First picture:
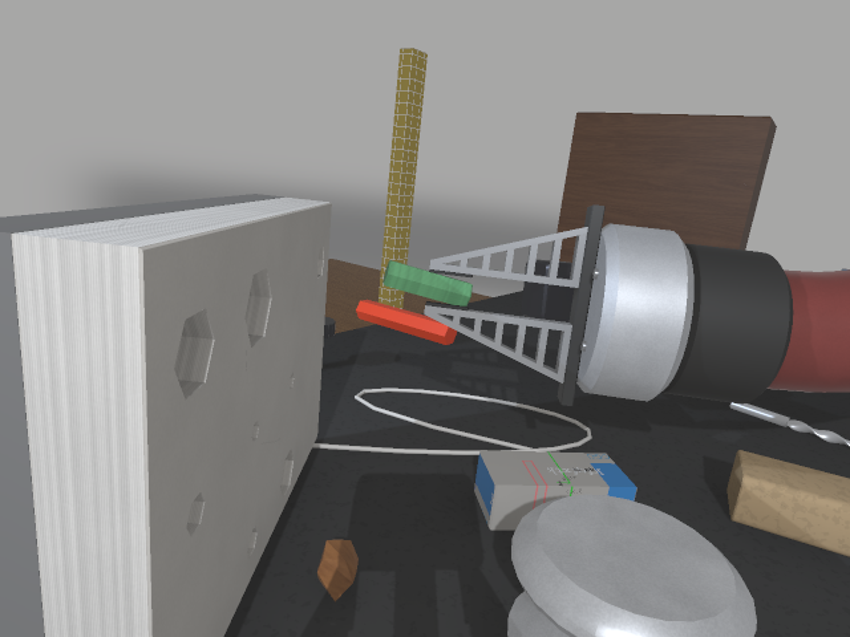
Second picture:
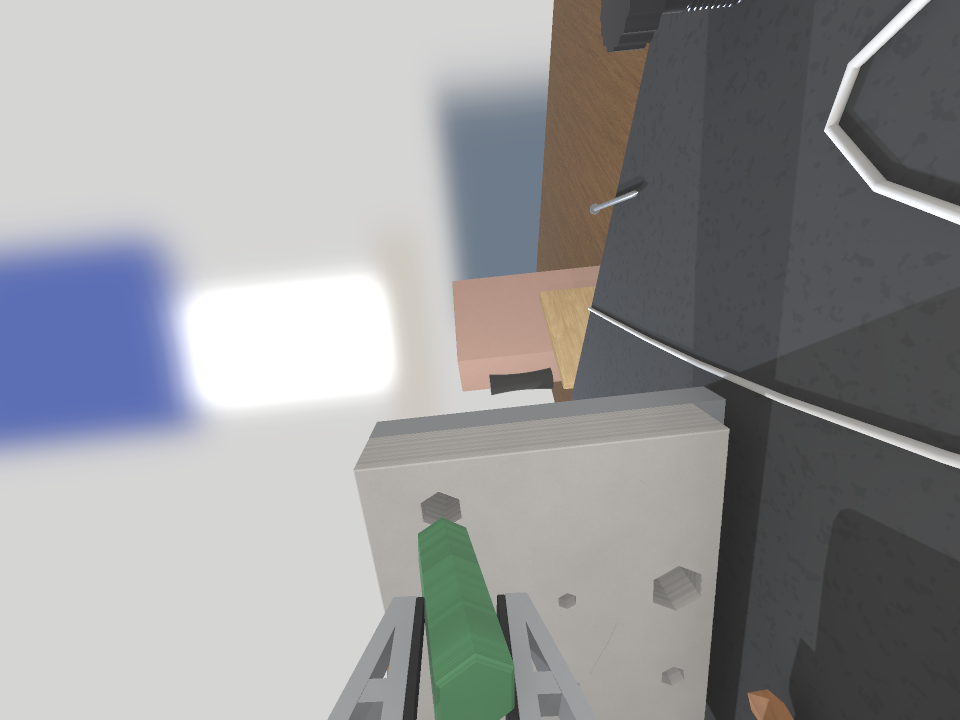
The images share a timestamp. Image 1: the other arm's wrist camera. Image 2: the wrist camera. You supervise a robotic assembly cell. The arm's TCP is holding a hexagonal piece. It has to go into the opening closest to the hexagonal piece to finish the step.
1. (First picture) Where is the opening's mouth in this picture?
[320, 262]
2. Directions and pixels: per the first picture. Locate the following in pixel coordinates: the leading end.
[386, 272]
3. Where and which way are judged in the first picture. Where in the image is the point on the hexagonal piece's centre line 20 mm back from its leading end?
[424, 283]
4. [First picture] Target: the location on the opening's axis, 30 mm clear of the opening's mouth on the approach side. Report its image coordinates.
[384, 269]
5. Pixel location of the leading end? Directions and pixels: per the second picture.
[442, 542]
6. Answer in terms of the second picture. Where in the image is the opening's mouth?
[441, 511]
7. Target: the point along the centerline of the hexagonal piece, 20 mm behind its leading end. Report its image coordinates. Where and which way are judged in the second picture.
[453, 594]
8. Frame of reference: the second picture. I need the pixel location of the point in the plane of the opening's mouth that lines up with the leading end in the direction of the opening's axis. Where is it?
[447, 477]
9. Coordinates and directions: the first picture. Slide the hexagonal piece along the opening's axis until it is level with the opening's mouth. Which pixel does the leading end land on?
[325, 265]
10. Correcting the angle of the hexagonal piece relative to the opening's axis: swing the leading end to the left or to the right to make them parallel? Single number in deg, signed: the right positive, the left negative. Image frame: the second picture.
9.4
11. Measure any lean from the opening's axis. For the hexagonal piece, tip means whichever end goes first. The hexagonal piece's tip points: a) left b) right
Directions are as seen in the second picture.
a
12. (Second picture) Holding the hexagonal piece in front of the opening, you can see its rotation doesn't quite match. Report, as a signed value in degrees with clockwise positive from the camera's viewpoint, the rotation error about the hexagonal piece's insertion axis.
+6.5 degrees
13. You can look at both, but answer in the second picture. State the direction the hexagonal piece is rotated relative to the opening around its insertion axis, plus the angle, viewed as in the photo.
clockwise, 6.5°
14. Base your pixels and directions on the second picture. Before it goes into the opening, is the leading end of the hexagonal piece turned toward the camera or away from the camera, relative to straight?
away
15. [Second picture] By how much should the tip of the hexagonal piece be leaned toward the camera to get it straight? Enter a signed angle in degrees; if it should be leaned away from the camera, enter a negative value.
11.0°
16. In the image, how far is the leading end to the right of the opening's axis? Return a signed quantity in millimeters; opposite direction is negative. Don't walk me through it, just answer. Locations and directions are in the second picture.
1
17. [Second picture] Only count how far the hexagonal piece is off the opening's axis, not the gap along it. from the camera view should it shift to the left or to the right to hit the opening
to the left
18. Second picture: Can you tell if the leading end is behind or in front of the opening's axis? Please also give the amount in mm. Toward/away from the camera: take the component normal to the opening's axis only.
14 mm in front
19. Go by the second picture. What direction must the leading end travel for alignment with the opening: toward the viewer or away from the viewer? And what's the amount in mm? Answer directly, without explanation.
14 mm away
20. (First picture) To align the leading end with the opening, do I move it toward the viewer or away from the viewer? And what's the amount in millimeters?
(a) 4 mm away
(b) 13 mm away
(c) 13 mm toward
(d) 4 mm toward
c
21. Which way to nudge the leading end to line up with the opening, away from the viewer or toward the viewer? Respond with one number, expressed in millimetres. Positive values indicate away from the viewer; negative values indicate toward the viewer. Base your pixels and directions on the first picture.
-13
